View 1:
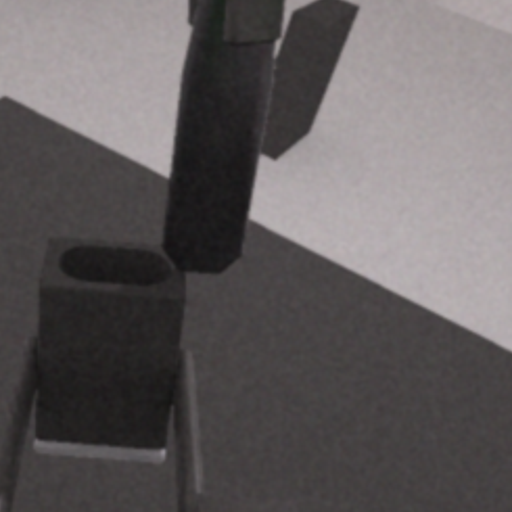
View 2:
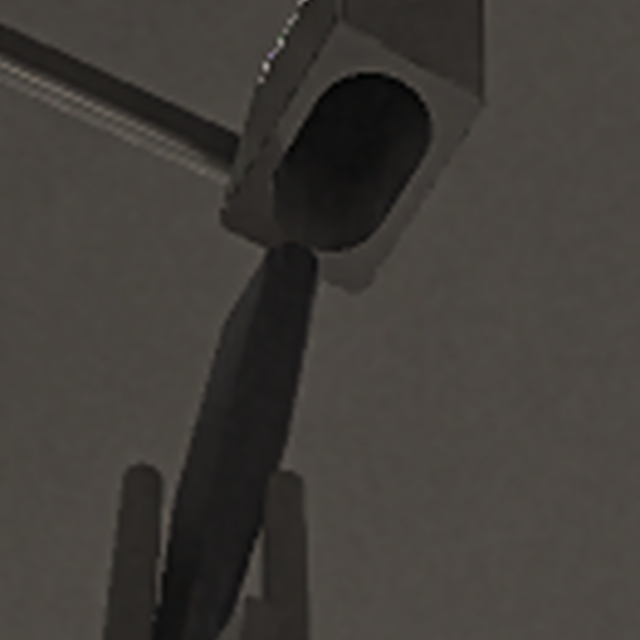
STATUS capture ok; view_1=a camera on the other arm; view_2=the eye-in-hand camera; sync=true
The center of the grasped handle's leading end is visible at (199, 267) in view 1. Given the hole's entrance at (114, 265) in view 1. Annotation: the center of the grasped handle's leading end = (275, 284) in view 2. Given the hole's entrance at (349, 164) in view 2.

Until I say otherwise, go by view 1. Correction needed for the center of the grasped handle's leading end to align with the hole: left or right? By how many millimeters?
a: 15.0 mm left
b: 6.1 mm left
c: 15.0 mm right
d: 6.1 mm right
a
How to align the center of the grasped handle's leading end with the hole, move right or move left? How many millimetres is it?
left, 15.0 mm
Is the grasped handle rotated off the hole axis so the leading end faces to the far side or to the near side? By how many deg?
far side, 1°
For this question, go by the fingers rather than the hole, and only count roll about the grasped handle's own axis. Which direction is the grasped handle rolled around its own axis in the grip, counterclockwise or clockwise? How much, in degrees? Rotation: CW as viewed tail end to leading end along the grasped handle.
clockwise, 25°
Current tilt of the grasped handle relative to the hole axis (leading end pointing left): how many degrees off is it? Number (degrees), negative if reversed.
0
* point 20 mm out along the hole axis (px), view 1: (122, 164)
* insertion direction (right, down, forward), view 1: [-0.06, 0.85, 0.52]
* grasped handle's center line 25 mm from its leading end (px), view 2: (245, 407)
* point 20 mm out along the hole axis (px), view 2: (335, 251)
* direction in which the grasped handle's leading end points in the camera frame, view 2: [0.15, -0.41, 0.90]
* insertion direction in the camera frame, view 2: [0.14, -0.41, 0.90]
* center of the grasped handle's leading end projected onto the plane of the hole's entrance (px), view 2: (276, 280)
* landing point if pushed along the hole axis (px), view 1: (198, 272)
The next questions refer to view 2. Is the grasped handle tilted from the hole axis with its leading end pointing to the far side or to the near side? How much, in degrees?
0°
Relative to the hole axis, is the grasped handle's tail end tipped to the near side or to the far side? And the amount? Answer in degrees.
0°
